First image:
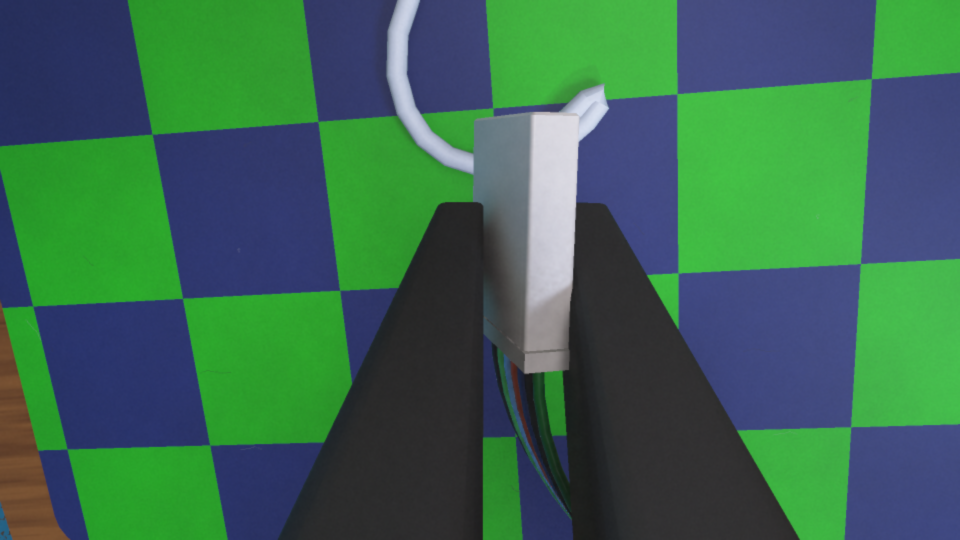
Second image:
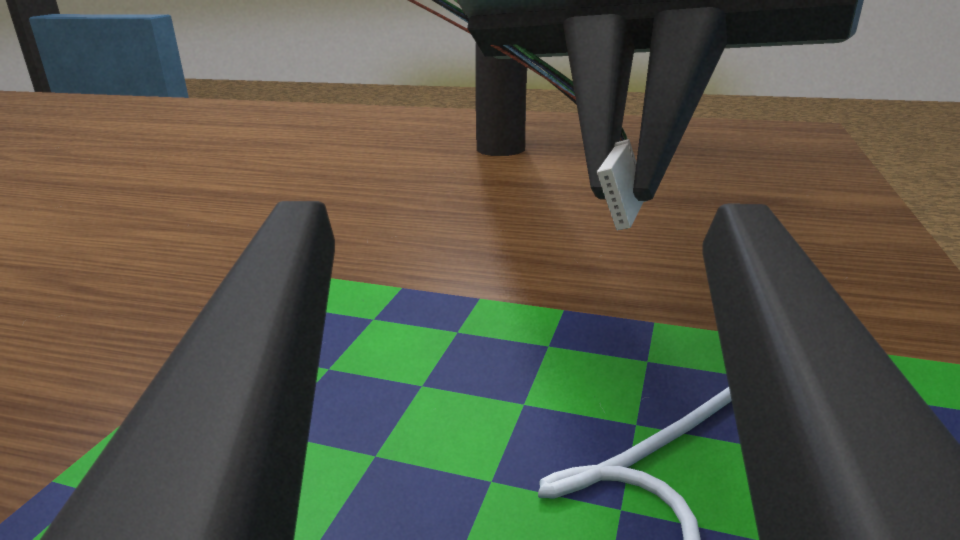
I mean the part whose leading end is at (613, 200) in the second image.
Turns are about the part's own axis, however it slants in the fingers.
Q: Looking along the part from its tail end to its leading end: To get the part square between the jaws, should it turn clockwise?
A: no
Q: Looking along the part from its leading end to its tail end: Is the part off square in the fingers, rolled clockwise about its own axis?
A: no
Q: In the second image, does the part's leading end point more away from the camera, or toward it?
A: toward
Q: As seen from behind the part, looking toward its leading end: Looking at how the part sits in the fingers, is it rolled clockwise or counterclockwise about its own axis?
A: clockwise
